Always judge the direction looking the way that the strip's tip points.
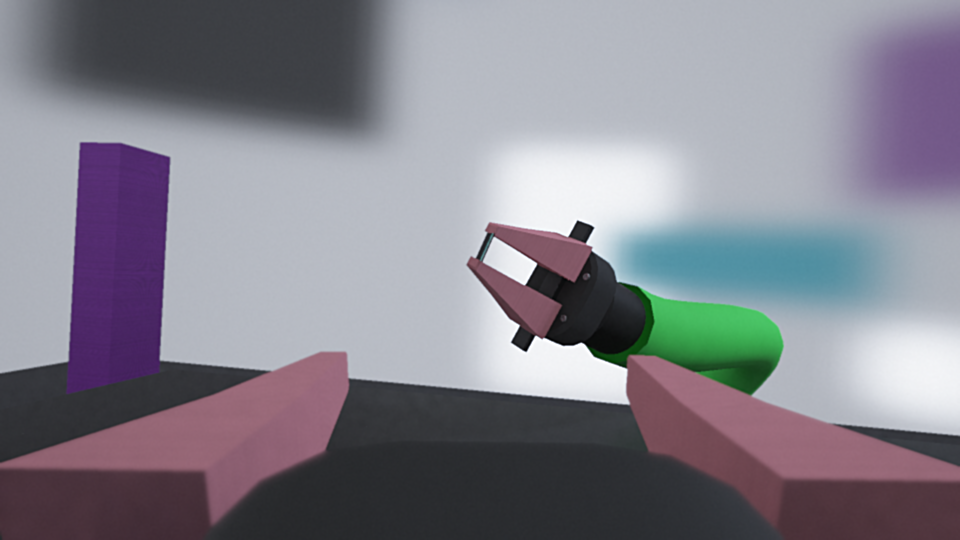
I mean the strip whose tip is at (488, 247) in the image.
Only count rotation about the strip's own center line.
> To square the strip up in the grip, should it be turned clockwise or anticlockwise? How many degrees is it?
anticlockwise, 4°

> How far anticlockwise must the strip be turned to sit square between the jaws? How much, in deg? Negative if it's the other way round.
4

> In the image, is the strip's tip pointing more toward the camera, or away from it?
toward
